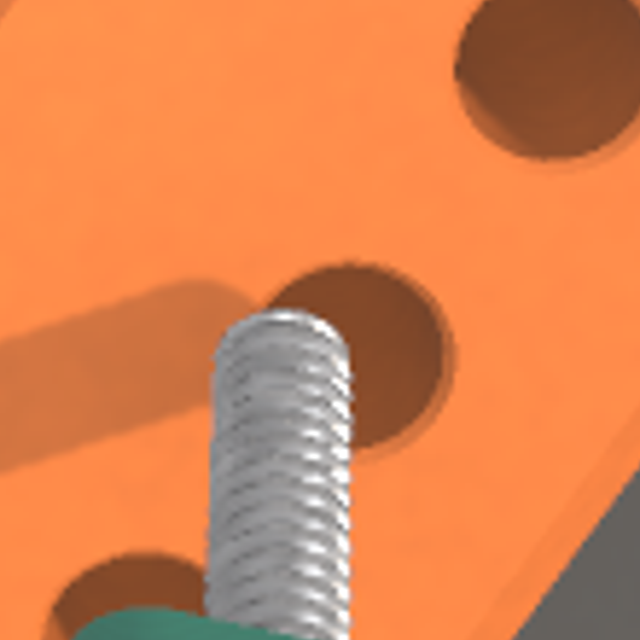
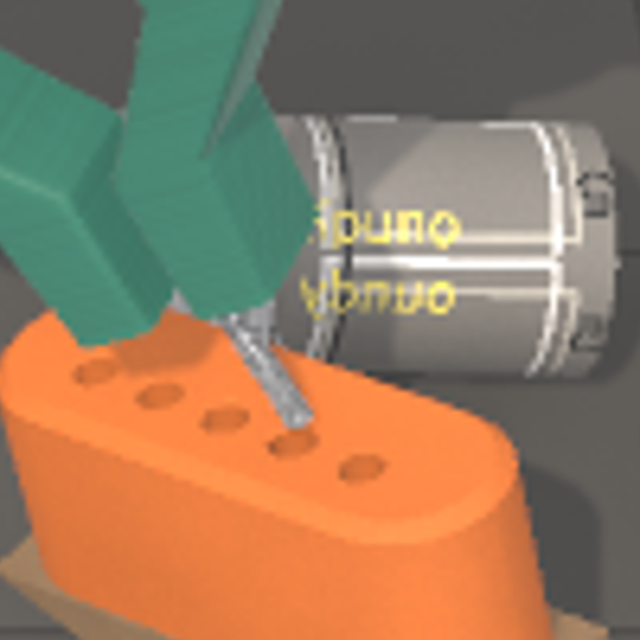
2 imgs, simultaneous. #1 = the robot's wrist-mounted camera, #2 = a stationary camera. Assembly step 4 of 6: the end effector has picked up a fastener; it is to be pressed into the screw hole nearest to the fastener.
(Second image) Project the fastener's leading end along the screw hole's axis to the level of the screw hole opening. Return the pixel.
[302, 430]
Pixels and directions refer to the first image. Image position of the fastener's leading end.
[282, 355]
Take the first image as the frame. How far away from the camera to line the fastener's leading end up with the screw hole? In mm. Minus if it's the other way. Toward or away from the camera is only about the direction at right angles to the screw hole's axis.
+1.1
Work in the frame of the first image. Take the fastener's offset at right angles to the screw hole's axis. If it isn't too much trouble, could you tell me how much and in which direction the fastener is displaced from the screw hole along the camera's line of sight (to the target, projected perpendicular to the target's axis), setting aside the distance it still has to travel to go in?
1.1 mm toward the camera
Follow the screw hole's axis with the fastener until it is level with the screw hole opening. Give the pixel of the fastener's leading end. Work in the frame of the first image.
[277, 331]
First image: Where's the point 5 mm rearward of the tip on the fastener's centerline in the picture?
[279, 527]
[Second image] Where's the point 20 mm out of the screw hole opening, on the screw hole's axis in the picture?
[253, 273]
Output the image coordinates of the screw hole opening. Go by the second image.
[292, 441]
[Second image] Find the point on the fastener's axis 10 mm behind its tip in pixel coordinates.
[247, 338]
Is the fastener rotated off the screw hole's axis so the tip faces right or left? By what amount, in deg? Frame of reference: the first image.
right, 9.8°
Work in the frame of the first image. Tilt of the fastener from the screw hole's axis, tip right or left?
right
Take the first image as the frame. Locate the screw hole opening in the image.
[346, 364]
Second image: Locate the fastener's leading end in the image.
[300, 420]
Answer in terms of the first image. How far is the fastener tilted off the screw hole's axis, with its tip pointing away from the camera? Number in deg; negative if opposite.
-17.5
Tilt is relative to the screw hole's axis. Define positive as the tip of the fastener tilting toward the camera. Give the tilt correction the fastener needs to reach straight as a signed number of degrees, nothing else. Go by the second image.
-10.0
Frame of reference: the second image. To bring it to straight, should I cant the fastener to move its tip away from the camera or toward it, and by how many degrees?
Tip away from the camera, 10.0°
